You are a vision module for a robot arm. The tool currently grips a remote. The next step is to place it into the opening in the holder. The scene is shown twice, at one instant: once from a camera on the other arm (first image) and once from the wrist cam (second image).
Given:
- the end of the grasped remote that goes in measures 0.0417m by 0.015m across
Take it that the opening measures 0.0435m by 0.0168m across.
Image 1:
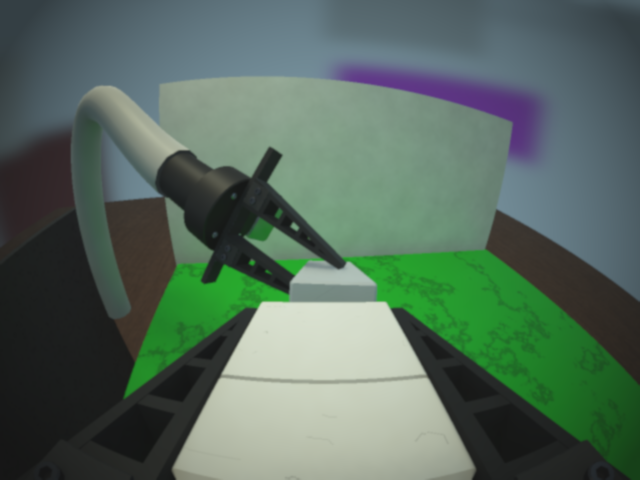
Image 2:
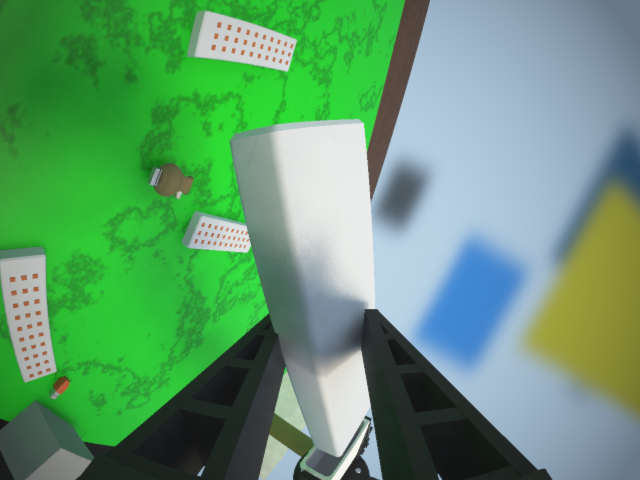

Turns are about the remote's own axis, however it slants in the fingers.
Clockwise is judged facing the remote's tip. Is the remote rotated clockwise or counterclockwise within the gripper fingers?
counterclockwise
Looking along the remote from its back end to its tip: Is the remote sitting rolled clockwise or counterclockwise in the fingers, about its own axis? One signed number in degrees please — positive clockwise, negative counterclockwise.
29
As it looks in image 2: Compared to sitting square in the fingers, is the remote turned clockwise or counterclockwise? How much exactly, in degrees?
29° clockwise
